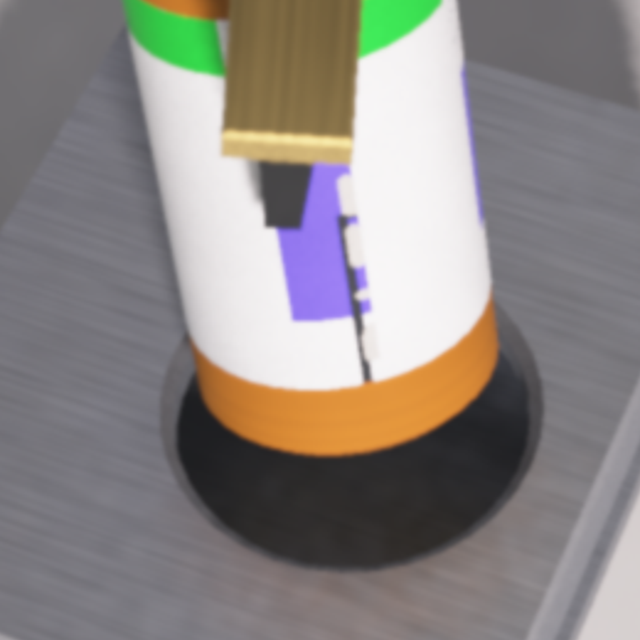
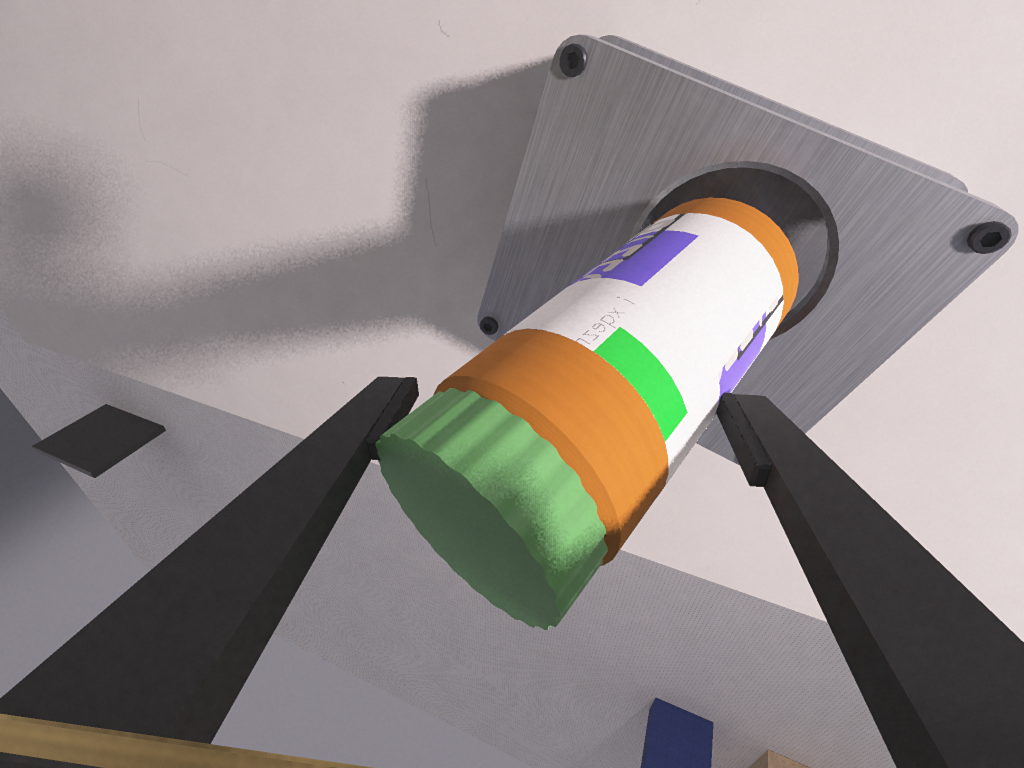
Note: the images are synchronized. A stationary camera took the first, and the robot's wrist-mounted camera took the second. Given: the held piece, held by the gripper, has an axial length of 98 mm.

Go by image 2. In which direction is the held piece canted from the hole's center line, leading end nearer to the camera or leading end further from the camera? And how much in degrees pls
5 deg nearer
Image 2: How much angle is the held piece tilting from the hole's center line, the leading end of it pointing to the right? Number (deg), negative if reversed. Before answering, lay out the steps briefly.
Leading end at (713,273)
50 mm back along its center line: (616,372)
If it were straight, that would be at (698,372)
The difference has a component of 83.4 px to the left
At about 5.17 px/mm, that's 83.4 / 5.17 = 16.1 mm
Its rear end leans asin(16.1 / 50) = 19° that way, so its leading end points to the right
Final answer: +19
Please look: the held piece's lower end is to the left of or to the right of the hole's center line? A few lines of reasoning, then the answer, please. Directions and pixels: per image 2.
Leading end at (713,273), hole at (722,265)
Gap along the axis ≈ 6.4 mm
Pushed straight in, it lands at (715,265)
Its miss has a component of 7.3 px to the left
Scale that way ≈ 3.89 px/mm
Offset = 7.3 / 3.89 = 1.9 mm
Final answer: left
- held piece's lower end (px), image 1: (349,368)
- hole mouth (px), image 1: (350,405)
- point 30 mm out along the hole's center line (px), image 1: (342,280)
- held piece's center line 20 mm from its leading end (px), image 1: (330,250)
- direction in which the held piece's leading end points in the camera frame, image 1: [0.15, 0.81, 0.57]
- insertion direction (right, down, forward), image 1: [0.07, 0.58, 0.81]
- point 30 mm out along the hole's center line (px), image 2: (716,313)
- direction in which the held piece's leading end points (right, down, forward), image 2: [0.64, -0.55, 0.53]
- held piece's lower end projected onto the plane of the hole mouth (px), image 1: (351,393)
